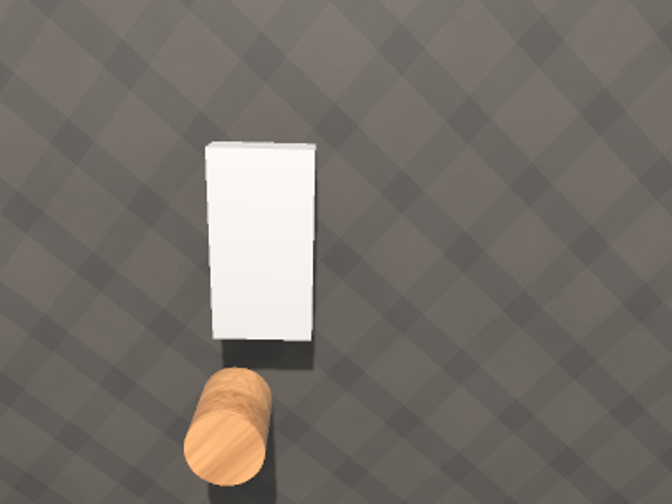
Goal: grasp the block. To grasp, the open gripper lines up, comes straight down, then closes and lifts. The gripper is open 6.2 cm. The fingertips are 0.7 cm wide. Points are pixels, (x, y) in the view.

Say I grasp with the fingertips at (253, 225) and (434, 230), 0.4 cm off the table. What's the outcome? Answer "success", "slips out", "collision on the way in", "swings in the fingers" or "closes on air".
collision on the way in
